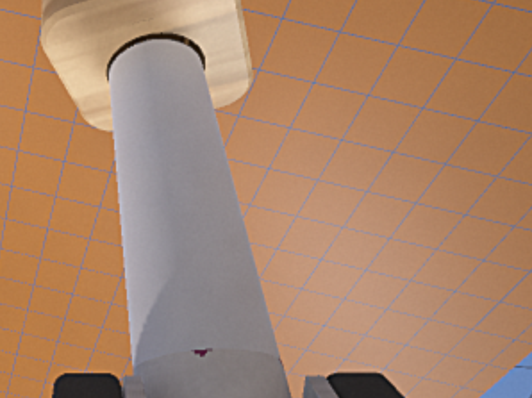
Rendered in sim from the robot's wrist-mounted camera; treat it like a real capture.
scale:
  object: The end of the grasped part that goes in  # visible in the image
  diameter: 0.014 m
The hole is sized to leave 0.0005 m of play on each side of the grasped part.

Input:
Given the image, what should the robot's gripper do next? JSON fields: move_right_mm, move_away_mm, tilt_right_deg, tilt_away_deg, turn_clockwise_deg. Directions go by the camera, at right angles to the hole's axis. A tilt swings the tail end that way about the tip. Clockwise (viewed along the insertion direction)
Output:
{"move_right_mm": 0.2, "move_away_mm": 0.2, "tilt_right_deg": 0, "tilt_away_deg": 0, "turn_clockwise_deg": 0}
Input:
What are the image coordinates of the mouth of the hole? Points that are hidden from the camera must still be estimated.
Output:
[155, 70]
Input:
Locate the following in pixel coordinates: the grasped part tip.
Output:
[154, 70]
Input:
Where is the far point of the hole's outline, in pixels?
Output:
[160, 101]
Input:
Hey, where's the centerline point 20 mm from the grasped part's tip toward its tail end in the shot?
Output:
[173, 182]
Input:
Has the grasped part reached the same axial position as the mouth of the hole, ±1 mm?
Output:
yes
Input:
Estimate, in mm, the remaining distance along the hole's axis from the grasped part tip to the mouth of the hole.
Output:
0.2 mm
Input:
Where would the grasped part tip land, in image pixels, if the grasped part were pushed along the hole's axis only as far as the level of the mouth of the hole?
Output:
[154, 69]
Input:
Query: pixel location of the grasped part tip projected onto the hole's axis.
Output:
[155, 71]
